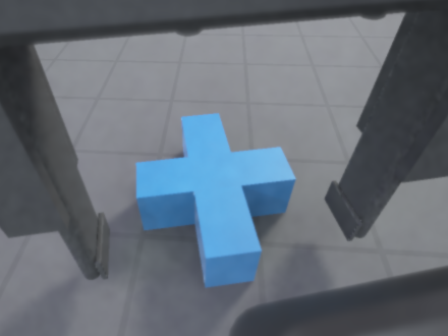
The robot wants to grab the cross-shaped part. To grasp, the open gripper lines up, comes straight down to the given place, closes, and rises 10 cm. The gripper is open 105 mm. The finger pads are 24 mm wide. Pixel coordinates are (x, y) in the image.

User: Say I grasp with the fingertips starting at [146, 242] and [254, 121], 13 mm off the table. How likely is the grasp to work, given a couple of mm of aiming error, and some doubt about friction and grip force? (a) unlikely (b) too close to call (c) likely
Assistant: c
